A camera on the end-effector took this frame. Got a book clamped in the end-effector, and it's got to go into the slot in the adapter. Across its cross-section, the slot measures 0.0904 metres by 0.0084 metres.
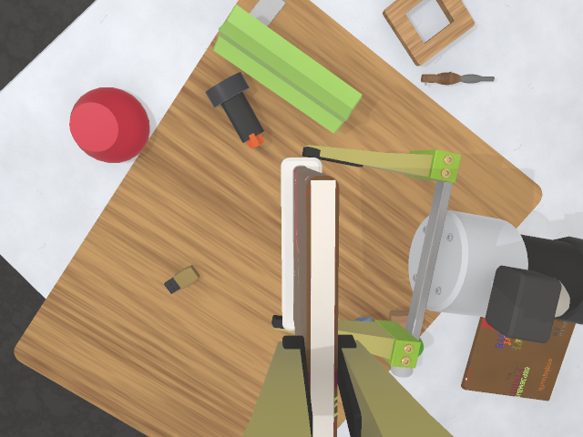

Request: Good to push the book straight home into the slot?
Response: Yes. It's lined up and straight, so guide it straight in.
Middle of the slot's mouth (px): (300, 247)
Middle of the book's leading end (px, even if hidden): (300, 249)
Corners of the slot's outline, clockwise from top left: (292, 166), (308, 166), (308, 324), (293, 324)
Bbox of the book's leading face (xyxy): [295, 168, 306, 326]
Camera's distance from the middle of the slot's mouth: 23.5 cm
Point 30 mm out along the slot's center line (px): (303, 260)
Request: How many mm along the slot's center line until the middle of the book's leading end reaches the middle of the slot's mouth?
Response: Can't tell exactly when looking along the axis: probably 0 to 21 mm. A side view would settle it.
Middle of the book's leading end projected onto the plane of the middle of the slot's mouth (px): (300, 247)
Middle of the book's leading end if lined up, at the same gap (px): (301, 249)
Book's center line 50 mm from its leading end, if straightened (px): (305, 274)
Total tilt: 0°
